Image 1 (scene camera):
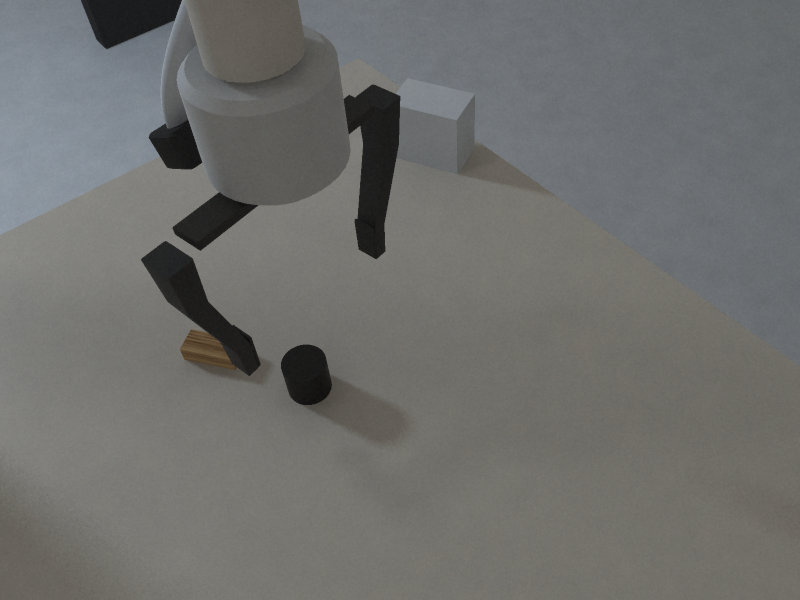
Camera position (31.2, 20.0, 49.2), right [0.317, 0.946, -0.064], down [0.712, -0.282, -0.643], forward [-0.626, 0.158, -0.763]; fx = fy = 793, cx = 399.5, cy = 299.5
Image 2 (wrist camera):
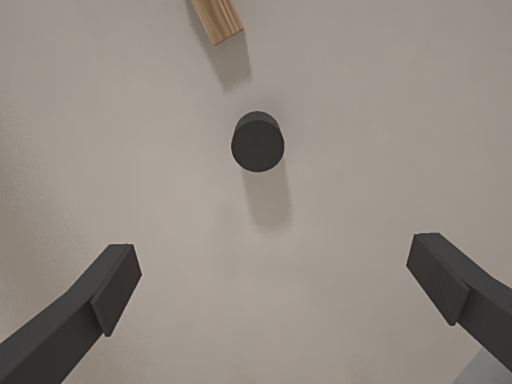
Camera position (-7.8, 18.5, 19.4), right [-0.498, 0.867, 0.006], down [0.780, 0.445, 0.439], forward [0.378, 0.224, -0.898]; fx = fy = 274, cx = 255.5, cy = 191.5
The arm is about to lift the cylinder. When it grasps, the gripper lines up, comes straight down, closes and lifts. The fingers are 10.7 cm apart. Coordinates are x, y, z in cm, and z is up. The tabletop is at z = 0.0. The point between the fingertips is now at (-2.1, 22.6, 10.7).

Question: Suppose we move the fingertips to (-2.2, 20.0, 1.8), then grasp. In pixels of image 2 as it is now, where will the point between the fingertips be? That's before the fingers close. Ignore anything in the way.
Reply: (231, 151)

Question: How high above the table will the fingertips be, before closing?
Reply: 1.8 cm

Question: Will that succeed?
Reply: Yes
